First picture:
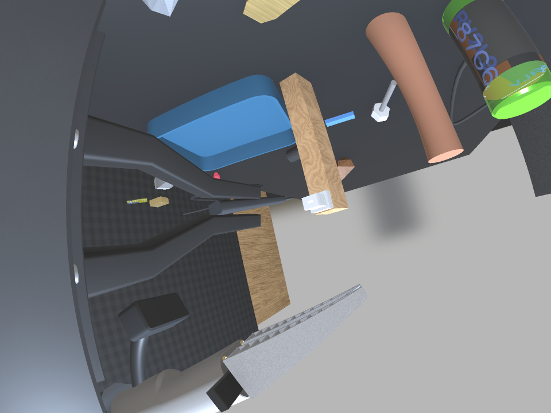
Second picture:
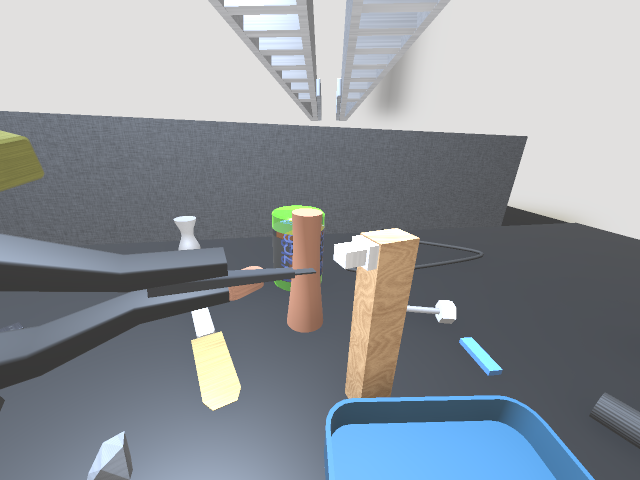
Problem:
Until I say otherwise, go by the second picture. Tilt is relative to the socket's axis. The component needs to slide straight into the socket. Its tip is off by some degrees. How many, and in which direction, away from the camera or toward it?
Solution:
2.9 degrees, away from the camera.

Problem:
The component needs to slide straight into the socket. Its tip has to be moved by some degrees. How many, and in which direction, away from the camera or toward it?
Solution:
2.9 degrees, toward the camera.

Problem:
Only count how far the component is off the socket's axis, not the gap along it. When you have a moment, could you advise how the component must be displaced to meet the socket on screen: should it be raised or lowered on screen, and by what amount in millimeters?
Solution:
Raised, 4 mm

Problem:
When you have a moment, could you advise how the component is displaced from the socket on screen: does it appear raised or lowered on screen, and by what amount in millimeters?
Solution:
Lowered, 4 mm

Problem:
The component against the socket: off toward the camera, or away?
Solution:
toward the camera

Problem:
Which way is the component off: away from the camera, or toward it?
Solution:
toward

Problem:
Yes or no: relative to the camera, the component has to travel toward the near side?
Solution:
No

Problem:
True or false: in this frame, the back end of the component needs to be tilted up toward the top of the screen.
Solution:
False

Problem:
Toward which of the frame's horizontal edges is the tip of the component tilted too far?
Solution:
Toward the bottom edge
